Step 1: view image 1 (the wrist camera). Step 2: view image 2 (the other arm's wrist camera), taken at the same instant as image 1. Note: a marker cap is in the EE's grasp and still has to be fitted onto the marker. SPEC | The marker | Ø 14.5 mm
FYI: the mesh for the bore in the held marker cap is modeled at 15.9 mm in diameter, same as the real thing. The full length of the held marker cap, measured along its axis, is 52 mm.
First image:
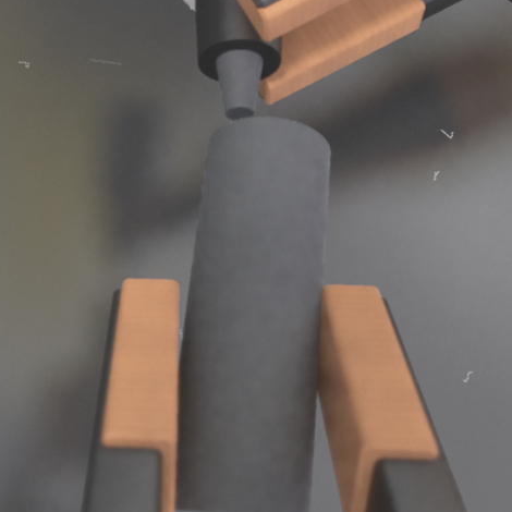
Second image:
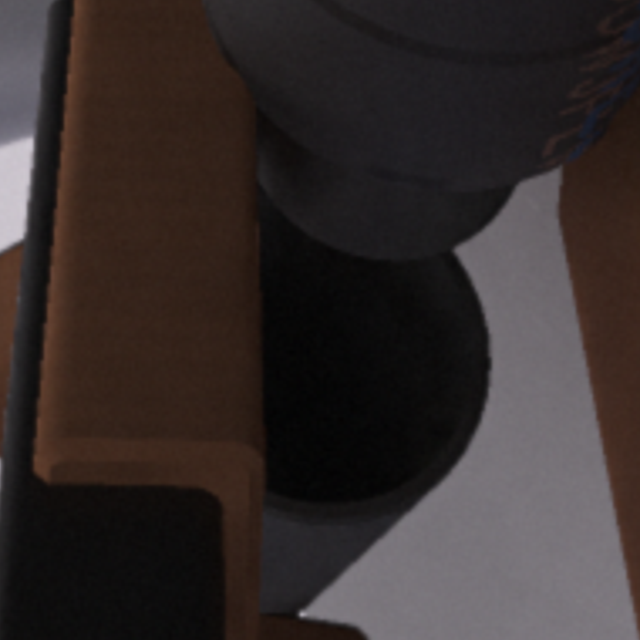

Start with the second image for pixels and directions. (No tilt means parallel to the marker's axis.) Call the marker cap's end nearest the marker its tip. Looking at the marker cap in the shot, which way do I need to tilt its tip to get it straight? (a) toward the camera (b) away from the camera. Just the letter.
b
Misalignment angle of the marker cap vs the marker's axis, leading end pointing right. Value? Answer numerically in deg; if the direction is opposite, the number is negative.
+6
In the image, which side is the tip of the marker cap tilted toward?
Right
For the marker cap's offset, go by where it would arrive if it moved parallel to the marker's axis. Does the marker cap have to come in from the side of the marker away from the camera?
No
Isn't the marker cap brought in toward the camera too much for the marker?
Yes
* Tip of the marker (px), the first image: (239, 113)
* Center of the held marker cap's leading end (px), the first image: (268, 148)
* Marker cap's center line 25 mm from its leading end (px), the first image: (253, 308)
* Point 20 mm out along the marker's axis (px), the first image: (240, 237)
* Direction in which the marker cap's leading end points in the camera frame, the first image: [0.15, -0.89, 0.43]
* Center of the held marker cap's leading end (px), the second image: (319, 341)
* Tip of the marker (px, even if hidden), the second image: (358, 208)
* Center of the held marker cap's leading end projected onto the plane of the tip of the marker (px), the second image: (335, 290)
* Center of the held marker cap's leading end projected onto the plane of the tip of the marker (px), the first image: (267, 108)
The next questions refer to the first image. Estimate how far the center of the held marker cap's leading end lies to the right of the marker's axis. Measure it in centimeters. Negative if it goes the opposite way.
+0.42
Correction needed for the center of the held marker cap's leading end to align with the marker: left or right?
Left
